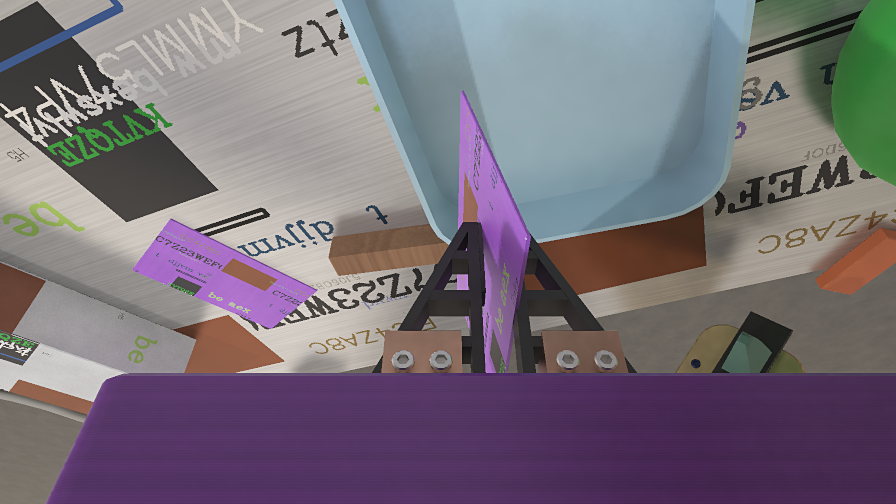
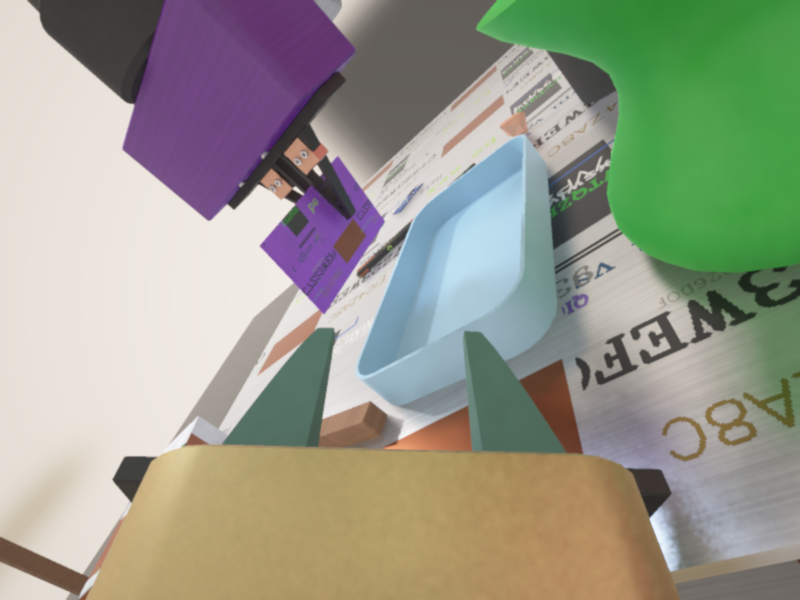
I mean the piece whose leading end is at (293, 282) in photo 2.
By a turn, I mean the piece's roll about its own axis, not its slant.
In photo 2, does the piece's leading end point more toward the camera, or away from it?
Toward
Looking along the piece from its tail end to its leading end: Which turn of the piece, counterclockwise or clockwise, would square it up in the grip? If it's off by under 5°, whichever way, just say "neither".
Clockwise
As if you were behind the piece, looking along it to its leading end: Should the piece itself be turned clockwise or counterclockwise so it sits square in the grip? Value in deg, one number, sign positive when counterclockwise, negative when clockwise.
-13
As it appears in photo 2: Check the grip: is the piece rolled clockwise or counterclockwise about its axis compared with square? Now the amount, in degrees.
13° clockwise
